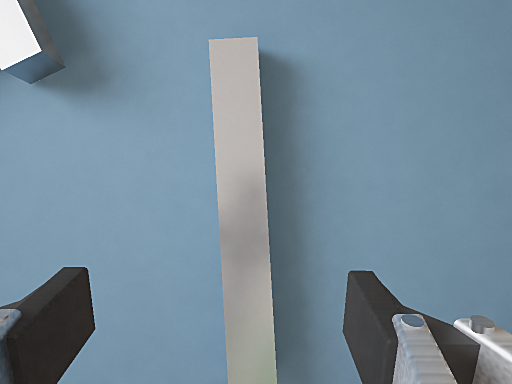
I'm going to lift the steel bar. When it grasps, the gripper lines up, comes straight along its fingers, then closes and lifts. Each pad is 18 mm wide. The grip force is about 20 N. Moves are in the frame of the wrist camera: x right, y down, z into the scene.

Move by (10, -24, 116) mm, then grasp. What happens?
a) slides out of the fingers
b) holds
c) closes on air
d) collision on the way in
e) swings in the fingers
b
